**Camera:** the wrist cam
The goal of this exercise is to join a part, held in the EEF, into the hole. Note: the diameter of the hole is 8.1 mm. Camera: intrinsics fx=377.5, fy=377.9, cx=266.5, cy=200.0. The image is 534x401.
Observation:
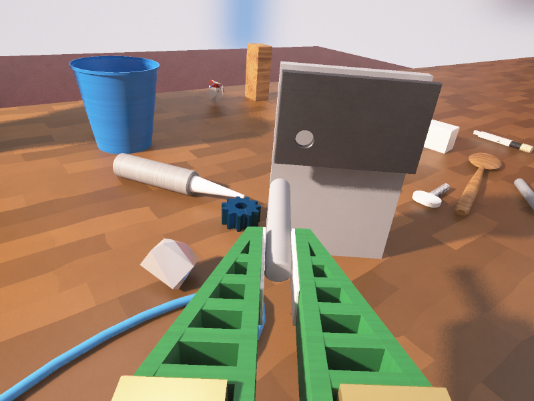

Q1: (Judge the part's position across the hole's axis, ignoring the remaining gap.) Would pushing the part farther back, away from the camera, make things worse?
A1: Yes
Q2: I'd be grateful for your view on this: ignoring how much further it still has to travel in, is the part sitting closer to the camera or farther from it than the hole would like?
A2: farther
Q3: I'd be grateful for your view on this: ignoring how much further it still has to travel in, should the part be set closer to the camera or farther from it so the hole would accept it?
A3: closer
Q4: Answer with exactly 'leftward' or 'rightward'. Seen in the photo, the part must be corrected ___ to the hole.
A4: rightward
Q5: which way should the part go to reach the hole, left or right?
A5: right
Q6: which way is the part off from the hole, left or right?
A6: left
